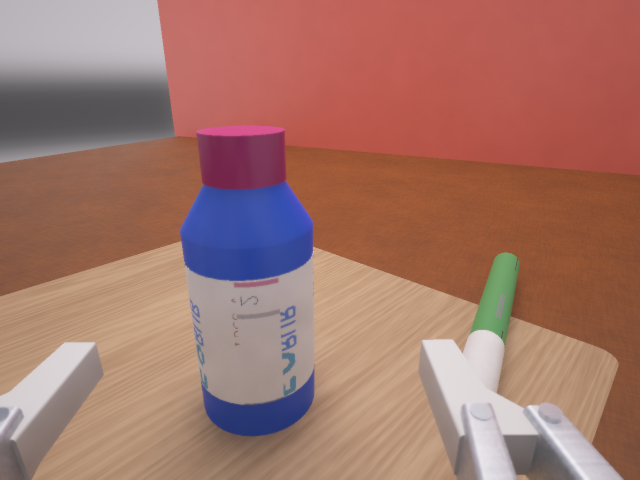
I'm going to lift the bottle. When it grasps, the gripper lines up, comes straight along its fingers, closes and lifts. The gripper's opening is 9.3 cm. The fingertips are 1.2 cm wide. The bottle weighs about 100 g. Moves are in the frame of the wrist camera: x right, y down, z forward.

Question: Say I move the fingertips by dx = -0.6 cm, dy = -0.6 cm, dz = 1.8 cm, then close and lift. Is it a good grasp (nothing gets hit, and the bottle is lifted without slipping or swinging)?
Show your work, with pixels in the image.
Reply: Open fingertips: [111, 326] and [389, 324]
Their height above the table: 4.5 cm
Way in: clear.
The fingers overlap it by 0.4 cm from their tips.
They only catch its edge, so the first finger pushes it aside.
Answer: No.
